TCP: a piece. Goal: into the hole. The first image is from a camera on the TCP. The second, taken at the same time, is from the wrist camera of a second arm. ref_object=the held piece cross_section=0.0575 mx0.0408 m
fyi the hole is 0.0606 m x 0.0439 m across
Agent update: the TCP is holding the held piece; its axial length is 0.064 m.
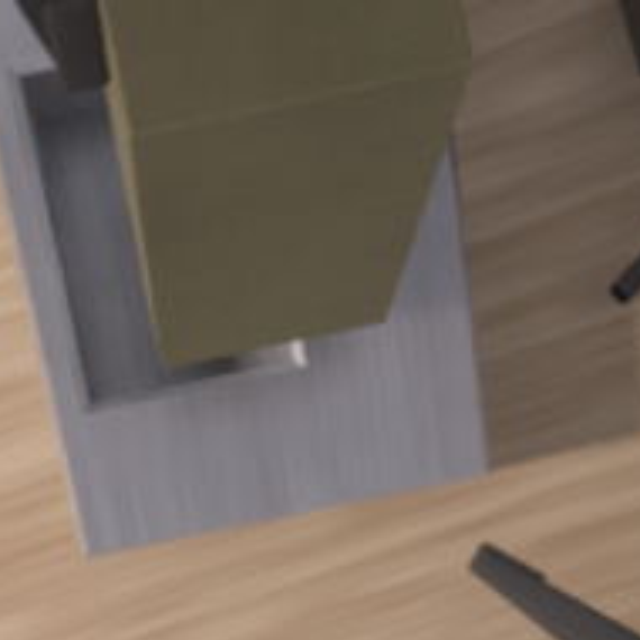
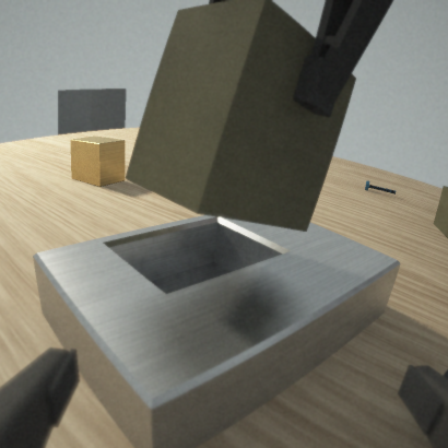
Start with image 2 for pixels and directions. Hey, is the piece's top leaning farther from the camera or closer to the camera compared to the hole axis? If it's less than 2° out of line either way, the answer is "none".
Farther

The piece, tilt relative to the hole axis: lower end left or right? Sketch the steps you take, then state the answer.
Lower end at (220,205)
50 mm back along its center line: (262,74)
If it were straight, that would be at (232,64)
The difference has a component of 32.0 px right
At about 2.93 px/mm, that's 32.0 / 2.93 = 10.9 mm
Its top leans asin(10.9 / 50) = 13° that way, so its lower end points left
=> Left

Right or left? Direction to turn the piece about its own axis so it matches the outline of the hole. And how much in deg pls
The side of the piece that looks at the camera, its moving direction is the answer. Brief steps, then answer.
Across its lower end, its midline runs from (186,190) to (262,224)
Matched to the hole, that would run from (186,190) to (262,224)
So it's rolled about 0°
=> 0°

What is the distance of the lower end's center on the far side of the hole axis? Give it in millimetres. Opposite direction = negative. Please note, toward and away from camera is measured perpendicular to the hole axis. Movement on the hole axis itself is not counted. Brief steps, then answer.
Image 2: lower end at (220,205), hole at (198,246)
Image 1: lower end at (241,189), hole at (161,220)
Let g be the gap along the axis, d the offset away from image 2's camera, and s the offset to the right in image 2
s ≈ 7.3 mm
In image 2 it looks 15.3 mm out along the axis: 0.91 g + 0.41 d - 0.01 s = 15.3
In image 1 it looks 14.8 mm across the axis (right is positive): -0.83 d + 0.56 s = 14.8
Solving: g = 22.7 mm, d = -12.9 mm
=> -12.9
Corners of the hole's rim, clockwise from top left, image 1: (16,71), (240,21), (294,359), (88,402)
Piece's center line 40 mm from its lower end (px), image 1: (247,16)
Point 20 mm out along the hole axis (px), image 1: (159,191)
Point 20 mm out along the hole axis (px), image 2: (201,200)
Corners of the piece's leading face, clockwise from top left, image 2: (124,178), (234,200), (306,232), (196,214)
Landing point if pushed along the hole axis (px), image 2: (215,261)
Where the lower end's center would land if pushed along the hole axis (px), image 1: (235,223)

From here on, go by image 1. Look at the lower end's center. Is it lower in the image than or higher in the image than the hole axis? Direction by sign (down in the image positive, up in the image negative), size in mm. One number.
0.3

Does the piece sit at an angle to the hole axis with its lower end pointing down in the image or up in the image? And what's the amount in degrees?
Down, 16°

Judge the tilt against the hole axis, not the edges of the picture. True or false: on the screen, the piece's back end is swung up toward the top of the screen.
True
